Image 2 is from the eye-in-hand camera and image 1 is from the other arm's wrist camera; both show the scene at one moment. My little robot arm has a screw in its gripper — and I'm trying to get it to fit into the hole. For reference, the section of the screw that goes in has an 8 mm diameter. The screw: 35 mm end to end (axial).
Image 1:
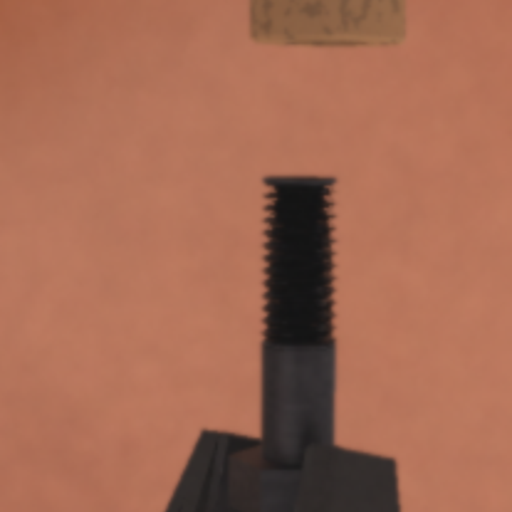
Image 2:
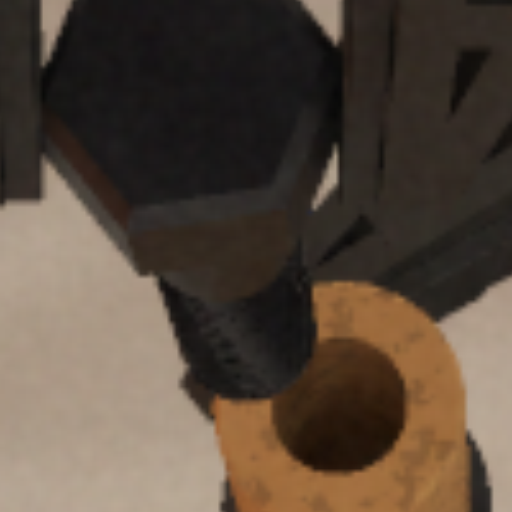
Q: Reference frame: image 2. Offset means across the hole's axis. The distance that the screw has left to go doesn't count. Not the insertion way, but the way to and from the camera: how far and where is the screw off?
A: 0.9 mm too far from the camera

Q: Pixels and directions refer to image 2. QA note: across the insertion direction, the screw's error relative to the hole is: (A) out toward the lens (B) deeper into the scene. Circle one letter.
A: B

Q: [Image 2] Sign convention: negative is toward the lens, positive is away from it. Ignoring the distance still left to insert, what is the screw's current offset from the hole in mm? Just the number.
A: 0.9

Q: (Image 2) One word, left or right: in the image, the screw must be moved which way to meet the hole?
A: right

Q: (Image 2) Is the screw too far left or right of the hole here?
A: left

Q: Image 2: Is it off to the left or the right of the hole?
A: left
